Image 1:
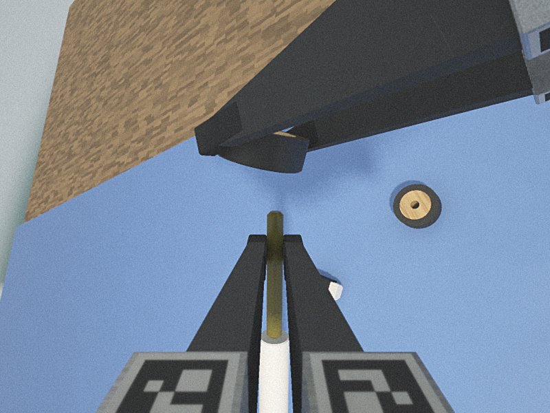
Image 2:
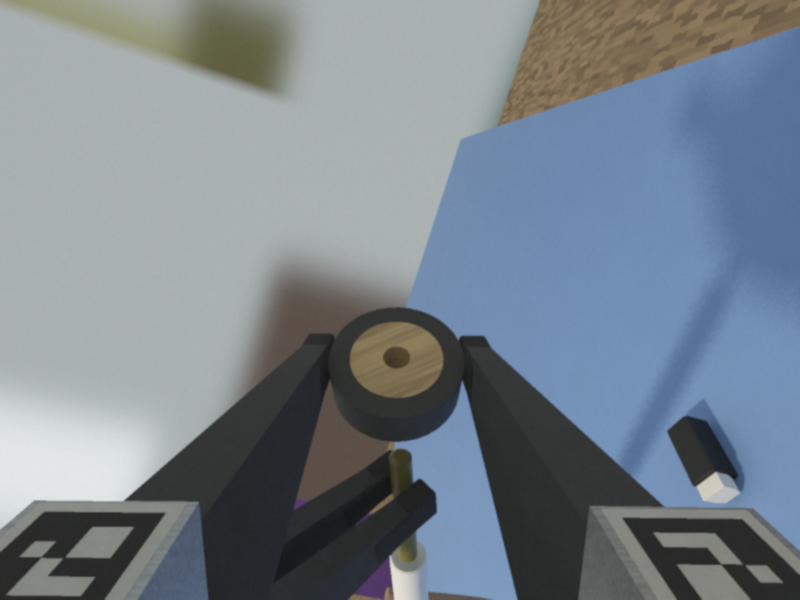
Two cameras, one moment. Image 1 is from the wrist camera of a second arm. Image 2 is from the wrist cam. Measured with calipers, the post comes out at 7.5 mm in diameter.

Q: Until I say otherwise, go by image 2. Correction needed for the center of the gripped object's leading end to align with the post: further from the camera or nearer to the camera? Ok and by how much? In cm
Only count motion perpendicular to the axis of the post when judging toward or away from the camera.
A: 0.97 cm nearer
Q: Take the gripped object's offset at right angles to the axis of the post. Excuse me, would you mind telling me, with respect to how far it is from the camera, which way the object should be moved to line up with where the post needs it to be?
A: Nearer the camera
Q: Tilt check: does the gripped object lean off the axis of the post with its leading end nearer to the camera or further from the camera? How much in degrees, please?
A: 13° further
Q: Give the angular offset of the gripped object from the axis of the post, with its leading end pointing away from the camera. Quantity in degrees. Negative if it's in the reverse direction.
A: 13
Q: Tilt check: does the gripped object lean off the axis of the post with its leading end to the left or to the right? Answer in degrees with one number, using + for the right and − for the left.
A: -3
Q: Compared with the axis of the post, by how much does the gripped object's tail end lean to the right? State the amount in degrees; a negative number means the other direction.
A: 3
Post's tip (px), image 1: [275, 211]
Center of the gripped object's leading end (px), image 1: [258, 161]
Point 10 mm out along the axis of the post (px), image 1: [275, 189]
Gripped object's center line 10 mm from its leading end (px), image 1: [263, 139]
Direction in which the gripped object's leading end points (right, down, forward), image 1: [-0.22, 0.94, 0.27]
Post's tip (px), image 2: [400, 454]
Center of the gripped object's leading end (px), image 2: [396, 384]
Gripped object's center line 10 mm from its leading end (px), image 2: [396, 365]
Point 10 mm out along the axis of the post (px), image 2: [398, 433]
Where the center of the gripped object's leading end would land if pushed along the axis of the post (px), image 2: [399, 431]
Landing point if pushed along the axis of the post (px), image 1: [258, 208]
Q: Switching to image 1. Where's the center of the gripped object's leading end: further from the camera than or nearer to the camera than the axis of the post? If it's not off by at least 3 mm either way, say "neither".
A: Further
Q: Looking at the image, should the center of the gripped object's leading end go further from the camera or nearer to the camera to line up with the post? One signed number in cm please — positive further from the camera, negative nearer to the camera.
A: -0.63
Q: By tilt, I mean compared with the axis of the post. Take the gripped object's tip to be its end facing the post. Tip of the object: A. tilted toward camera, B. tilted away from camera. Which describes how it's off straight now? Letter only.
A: B
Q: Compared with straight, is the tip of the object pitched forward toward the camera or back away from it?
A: The tip is pitched back away from the camera.
